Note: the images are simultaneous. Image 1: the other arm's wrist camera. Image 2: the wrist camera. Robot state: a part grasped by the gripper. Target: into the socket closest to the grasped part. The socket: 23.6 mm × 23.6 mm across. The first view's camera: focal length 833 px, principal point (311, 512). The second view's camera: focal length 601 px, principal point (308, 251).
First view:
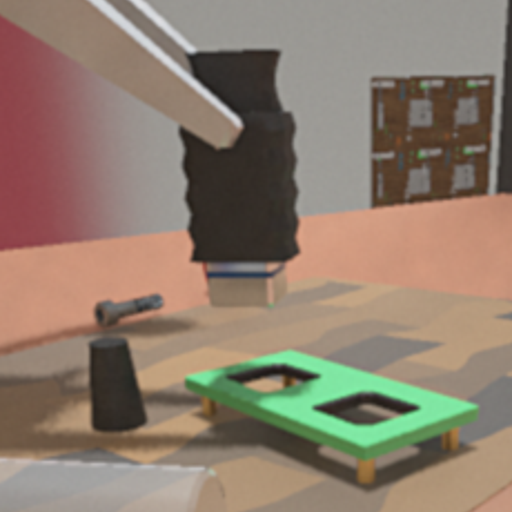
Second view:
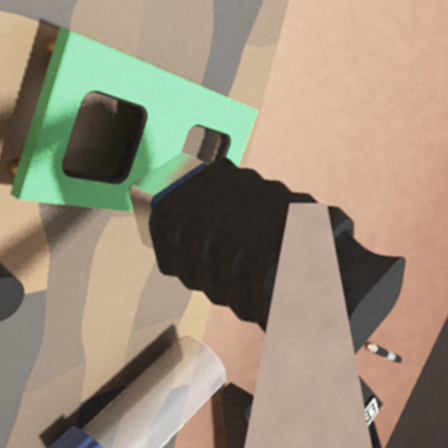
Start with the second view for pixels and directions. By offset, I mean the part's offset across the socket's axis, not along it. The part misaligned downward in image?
Yes
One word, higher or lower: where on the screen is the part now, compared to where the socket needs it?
lower
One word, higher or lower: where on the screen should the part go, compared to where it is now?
higher
